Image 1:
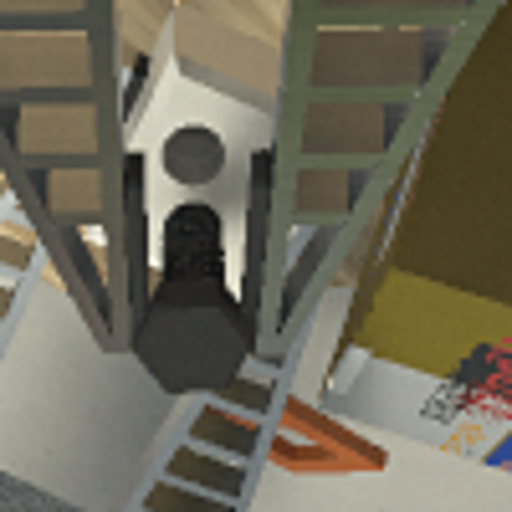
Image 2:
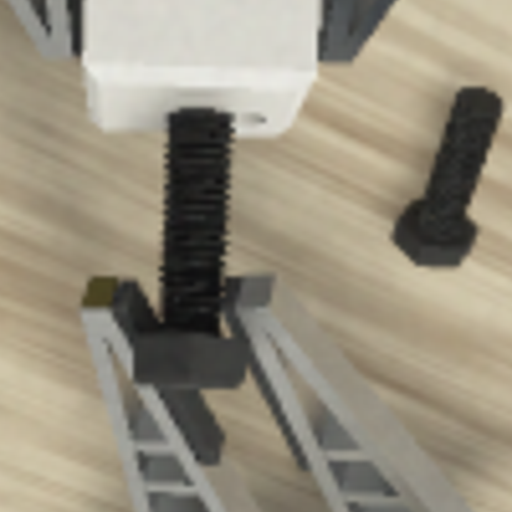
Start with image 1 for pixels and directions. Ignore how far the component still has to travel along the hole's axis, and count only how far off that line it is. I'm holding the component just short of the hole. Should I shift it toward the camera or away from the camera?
I should shift it toward the camera.
